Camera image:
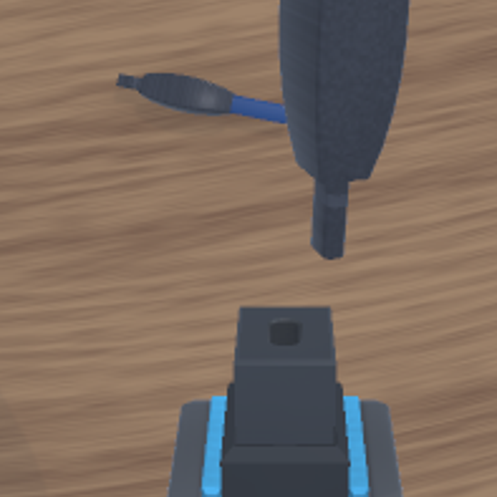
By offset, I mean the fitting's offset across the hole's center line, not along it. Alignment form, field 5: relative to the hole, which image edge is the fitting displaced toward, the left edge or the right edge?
Right edge
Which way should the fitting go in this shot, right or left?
It should go left.
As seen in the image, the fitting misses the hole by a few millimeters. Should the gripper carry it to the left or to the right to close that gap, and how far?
To the left, 4.1 mm
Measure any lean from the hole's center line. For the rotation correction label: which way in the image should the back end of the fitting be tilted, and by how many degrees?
Left, 3°
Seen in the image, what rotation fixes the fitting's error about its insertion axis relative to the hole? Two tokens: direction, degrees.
clockwise 21
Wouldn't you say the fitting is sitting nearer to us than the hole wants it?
No
